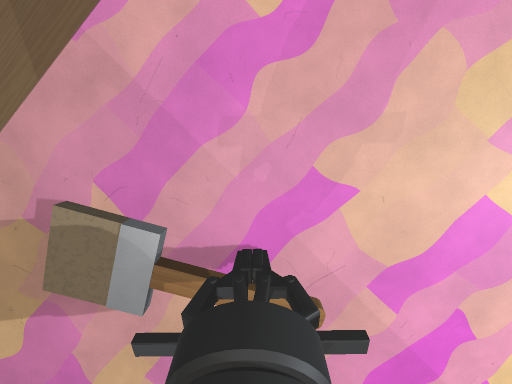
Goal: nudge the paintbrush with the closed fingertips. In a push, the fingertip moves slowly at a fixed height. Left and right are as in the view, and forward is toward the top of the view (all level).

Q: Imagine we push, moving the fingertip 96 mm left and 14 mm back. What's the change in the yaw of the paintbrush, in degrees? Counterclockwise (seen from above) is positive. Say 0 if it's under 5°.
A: 0

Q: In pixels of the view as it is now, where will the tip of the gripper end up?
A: [118, 273]

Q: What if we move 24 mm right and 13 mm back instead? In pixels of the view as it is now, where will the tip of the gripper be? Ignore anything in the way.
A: [286, 272]

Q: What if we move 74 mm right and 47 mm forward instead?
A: [363, 190]

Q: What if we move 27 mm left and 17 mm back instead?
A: [214, 277]

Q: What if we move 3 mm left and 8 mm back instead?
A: [248, 266]

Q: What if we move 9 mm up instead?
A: [252, 261]
